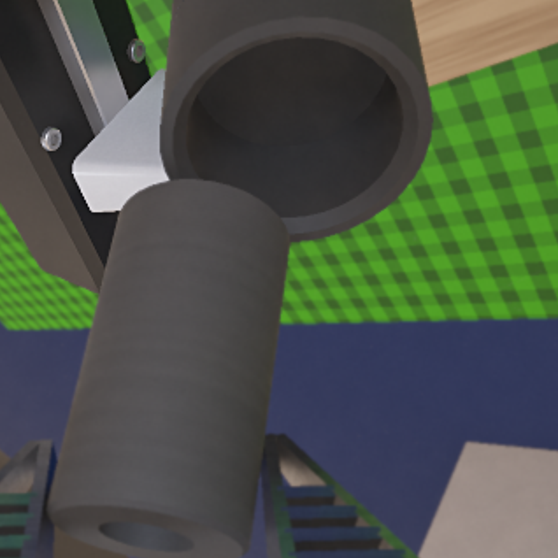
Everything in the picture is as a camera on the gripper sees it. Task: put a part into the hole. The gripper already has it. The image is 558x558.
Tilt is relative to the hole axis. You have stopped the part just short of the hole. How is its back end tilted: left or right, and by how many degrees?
Left, 7.1°

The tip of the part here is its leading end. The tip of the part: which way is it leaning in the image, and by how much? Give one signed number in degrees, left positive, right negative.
-7.1°

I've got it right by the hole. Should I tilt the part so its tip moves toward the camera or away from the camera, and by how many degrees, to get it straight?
Tip away from the camera, 7.9°

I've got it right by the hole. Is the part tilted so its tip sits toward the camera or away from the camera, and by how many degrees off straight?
Tip toward the camera, 7.9°

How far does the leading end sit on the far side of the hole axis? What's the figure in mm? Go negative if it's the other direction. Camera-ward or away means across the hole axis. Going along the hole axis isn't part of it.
14.0

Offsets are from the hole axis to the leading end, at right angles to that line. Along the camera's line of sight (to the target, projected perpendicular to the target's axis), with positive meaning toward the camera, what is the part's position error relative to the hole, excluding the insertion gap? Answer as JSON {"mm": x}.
{"mm": -14.0}
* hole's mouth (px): (292, 146)
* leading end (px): (202, 239)
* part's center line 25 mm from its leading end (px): (178, 368)
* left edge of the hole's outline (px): (185, 148)
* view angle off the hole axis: 38.8 degrees
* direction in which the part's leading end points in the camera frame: [0.17, -0.90, 0.40]
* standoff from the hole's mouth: 5.9 mm
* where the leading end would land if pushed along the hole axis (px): (204, 214)
